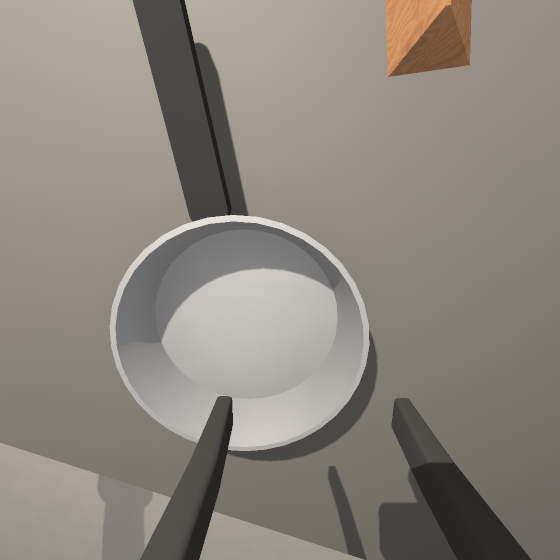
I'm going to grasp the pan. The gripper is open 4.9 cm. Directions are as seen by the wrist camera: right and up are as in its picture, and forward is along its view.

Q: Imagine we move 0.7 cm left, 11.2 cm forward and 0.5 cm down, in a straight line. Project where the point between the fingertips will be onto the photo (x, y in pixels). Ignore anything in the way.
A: [283, 349]

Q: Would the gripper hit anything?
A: No
